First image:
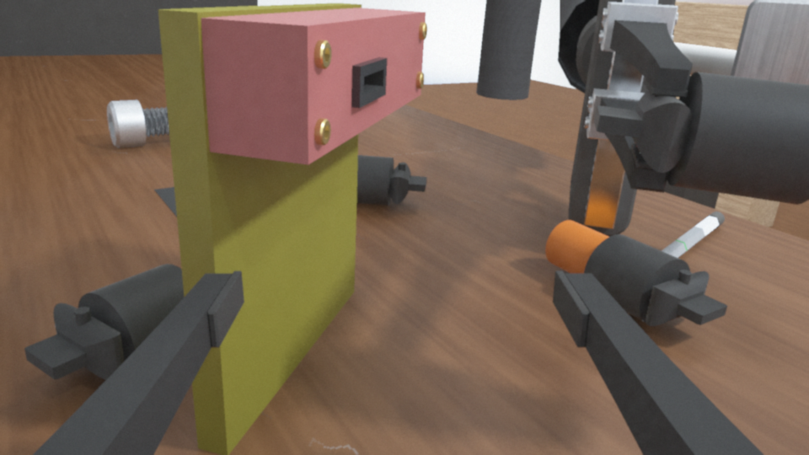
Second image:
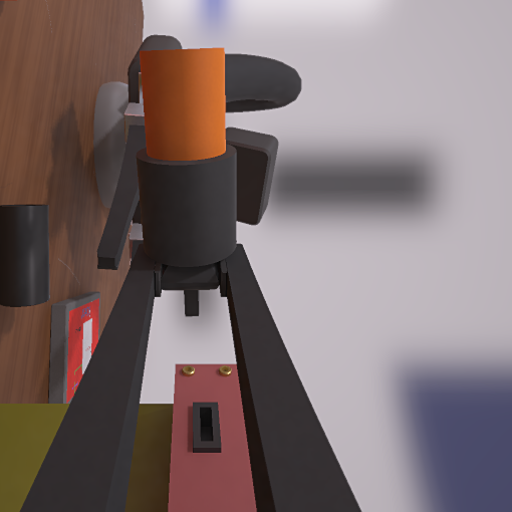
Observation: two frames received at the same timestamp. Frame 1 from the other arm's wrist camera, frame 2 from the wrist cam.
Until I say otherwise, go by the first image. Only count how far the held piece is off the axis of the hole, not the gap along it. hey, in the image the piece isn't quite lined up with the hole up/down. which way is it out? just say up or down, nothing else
down

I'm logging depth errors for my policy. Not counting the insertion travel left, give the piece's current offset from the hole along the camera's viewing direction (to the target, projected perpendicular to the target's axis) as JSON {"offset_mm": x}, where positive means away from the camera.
{"offset_mm": 8.7}

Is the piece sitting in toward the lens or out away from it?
out

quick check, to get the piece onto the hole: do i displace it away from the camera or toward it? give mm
toward the camera, 8.7 mm

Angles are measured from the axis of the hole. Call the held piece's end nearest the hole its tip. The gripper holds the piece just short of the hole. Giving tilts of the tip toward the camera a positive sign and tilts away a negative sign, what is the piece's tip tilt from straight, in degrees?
+2°

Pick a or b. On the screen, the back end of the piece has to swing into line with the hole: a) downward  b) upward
b

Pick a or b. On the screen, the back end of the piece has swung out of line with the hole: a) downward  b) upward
a
